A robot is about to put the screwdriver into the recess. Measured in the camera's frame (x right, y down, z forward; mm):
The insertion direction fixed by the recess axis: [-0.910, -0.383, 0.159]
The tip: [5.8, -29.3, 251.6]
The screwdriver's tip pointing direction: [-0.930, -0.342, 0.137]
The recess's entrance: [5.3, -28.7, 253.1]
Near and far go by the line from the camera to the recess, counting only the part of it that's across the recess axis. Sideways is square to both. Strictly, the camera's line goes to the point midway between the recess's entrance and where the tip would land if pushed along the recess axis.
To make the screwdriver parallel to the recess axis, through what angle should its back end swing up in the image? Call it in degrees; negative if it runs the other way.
-2

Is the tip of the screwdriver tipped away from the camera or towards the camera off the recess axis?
Towards

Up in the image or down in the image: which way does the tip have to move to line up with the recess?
Down

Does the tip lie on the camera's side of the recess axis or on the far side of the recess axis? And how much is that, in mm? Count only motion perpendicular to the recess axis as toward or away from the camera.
Camera's side, 1 mm
